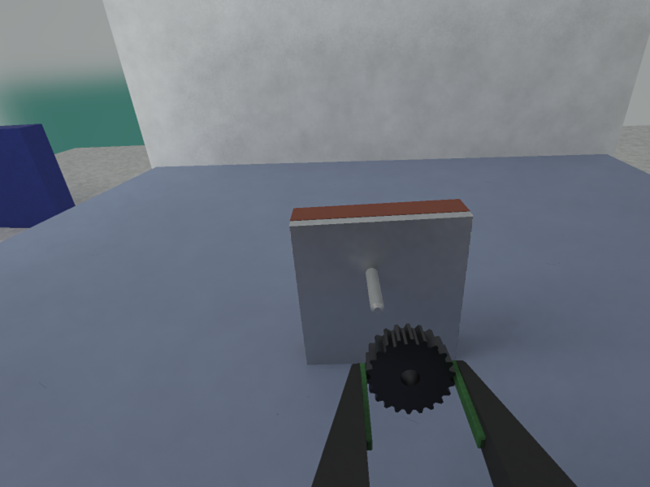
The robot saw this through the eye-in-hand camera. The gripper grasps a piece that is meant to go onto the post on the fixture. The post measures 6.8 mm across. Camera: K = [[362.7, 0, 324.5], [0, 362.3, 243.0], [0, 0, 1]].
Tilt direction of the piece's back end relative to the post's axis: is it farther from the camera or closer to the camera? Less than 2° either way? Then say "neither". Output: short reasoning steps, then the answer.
Leading end at (406, 359)
10 mm back along its center line: (409, 375)
If it were straight, that would be at (410, 379)
The difference has a component of 3.5 px closer to the camera
At about 1.91 px/mm, that's 3.5 / 1.91 = 1.8 mm
Its back end leans asin(1.8 / 10) = 10° that way, so its leading end points farther from the camera
Final answer: Closer

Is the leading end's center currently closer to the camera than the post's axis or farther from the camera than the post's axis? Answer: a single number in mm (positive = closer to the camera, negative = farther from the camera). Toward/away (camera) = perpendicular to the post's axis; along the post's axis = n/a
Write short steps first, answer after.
Leading end at (406, 359), post at (377, 310)
Gap along the axis ≈ 37.8 mm
Pushed straight on, it lands at (393, 302)
Its miss has a component of 4.8 px closer to the camera
Scale that way ≈ 1.63 px/mm
Offset = 4.8 / 1.63 = 2.9 mm
Final answer: 2.9
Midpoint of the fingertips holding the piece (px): (407, 365)
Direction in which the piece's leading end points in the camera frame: [0.08, -0.29, 0.95]
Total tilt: 10°
